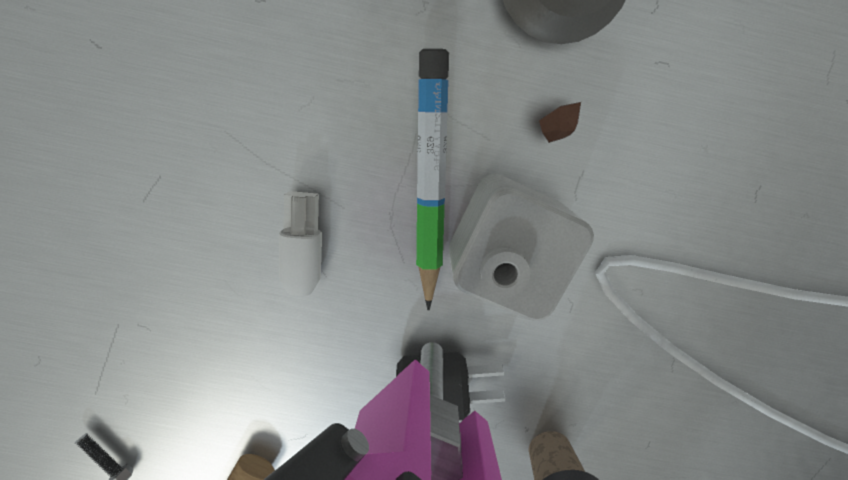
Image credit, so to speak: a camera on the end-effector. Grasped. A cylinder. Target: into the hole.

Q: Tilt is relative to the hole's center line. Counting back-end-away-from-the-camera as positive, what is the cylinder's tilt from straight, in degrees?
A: -3 degrees

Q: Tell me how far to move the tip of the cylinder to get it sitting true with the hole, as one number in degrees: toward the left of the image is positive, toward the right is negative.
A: 2°

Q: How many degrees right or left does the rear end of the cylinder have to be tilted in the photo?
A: 2° right.

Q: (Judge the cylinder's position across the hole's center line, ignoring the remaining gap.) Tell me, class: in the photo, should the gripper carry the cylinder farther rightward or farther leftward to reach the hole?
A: It should carry it farther rightward.

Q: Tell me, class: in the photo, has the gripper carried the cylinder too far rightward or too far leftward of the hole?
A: It has carried it too far leftward.

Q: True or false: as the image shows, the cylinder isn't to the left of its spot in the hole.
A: False

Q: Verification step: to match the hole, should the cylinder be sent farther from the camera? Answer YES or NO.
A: NO

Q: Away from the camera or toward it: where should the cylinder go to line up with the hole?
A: Toward it

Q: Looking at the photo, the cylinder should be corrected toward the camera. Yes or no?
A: Yes
